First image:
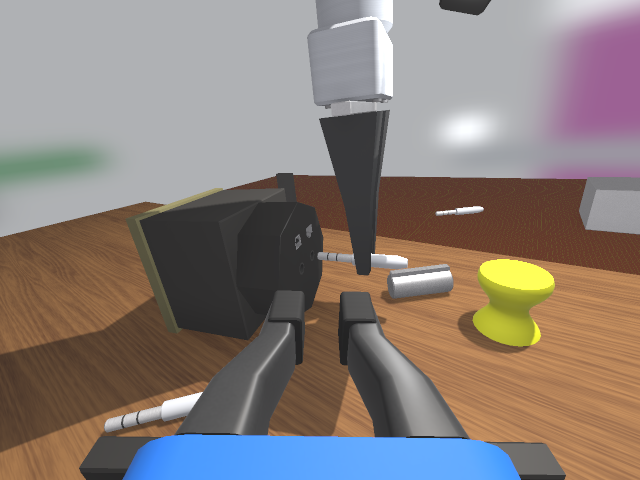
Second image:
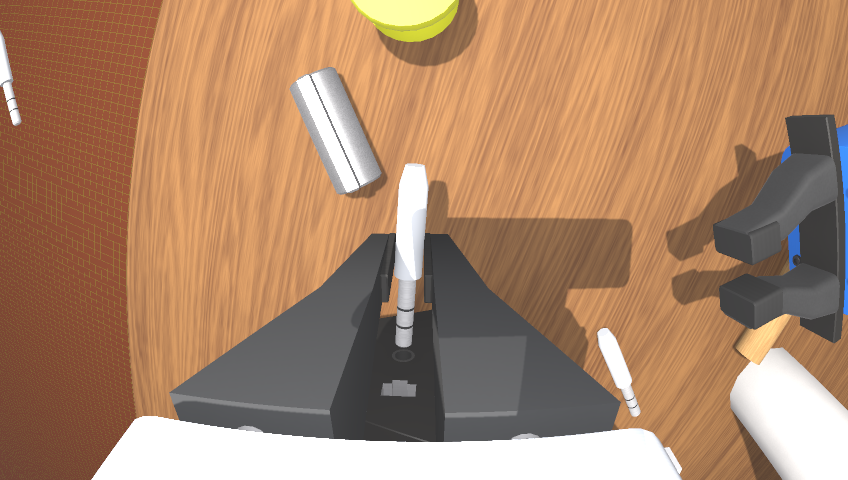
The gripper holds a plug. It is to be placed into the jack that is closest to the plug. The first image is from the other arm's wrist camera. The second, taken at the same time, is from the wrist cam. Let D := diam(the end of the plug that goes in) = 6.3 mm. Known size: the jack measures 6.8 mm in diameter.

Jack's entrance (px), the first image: [312, 255]
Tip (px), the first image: [318, 255]
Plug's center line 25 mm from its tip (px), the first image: [347, 258]
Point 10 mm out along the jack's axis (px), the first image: [323, 256]
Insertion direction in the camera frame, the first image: [-0.94, -0.03, 0.33]
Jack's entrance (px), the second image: [403, 355]
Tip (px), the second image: [403, 344]
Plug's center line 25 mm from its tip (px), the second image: [407, 287]
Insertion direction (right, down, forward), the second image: [0.00, 0.94, 0.33]
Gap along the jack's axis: 5.3 mm
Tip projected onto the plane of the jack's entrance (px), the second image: [403, 355]
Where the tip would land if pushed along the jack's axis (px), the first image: [312, 255]
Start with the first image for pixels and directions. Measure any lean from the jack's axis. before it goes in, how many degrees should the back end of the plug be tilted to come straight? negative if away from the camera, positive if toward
-4°
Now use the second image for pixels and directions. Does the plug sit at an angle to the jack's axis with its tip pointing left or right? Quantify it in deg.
4 degrees left
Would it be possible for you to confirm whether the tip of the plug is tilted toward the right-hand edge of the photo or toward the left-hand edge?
It is tilted toward the left-hand edge.
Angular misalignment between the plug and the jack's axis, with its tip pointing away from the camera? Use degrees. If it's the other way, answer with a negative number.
1
